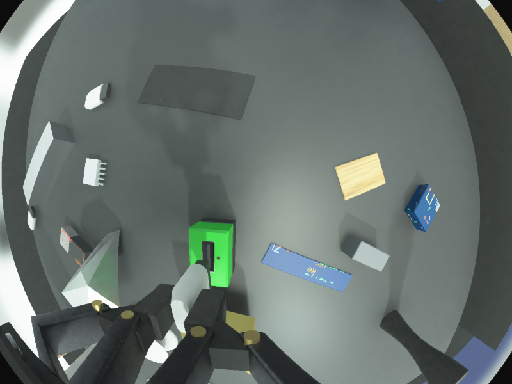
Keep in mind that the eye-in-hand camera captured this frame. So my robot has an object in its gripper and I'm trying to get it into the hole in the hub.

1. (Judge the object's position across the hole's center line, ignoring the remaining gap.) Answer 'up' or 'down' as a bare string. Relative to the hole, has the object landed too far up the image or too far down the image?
down
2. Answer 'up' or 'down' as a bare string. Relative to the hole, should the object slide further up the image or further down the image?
up
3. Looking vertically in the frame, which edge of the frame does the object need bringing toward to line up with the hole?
The top edge
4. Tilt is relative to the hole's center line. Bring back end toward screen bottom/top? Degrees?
Toward screen top, 3°
